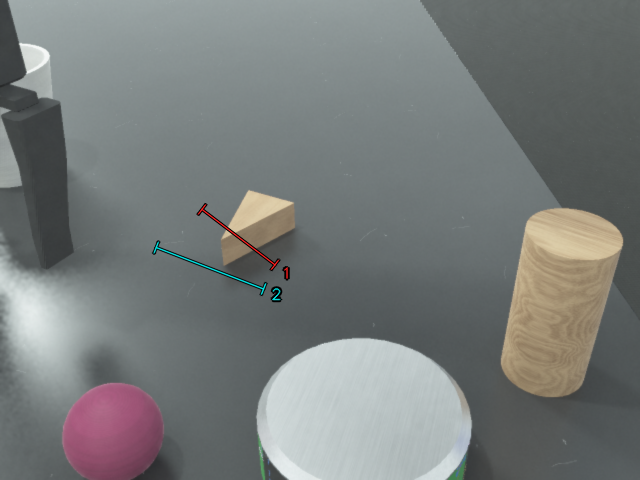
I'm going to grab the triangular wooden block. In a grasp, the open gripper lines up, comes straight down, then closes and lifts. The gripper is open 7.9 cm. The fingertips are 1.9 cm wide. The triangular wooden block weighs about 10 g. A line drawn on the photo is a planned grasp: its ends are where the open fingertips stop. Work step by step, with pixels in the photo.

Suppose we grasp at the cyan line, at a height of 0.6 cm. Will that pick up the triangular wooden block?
Open fingertips: [156, 247] and [263, 288]
Way in: clear.
Between the pads: nothing. They close 0.2 cm to the side of it.
Answer: No
